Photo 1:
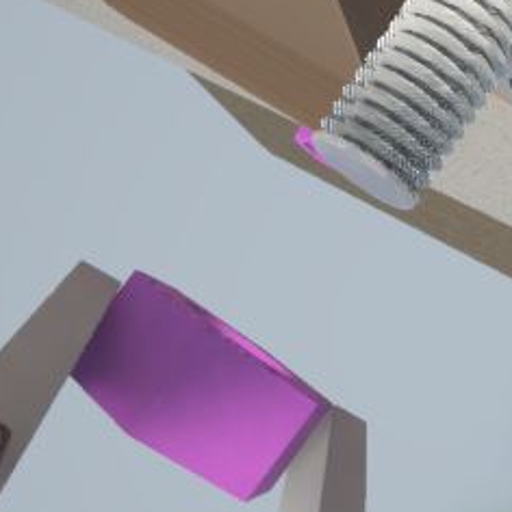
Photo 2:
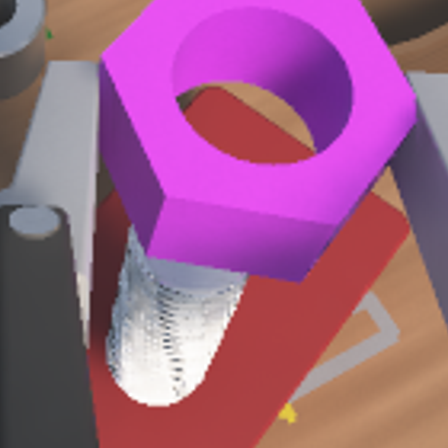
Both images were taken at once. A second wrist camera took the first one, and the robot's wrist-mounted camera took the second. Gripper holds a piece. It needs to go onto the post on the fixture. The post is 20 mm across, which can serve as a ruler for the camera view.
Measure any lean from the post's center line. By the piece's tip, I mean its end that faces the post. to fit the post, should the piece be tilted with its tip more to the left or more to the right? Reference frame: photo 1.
left

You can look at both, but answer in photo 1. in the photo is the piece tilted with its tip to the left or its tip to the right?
right

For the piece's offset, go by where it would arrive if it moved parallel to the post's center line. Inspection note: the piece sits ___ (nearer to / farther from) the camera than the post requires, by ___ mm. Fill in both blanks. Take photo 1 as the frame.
Nearer to, 2.3 mm

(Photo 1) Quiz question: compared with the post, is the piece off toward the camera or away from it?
Toward it

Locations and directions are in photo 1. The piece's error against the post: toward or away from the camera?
Toward
